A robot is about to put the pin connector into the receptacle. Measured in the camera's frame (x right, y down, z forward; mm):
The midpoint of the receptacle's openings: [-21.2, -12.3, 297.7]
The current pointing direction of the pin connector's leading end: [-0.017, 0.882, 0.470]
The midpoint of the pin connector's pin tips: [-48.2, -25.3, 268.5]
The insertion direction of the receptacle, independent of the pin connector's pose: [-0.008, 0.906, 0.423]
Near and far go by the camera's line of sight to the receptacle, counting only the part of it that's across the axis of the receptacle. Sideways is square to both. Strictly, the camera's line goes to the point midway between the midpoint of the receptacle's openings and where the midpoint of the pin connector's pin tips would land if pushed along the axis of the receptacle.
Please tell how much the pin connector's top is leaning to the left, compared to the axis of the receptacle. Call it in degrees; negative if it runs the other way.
0

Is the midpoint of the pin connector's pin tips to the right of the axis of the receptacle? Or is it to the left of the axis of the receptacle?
left

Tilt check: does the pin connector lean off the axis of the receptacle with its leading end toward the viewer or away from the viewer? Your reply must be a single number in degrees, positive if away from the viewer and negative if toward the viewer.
+3

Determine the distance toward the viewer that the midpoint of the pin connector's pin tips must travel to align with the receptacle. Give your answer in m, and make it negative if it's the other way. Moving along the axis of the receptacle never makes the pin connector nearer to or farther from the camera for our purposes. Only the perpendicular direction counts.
-0.0173
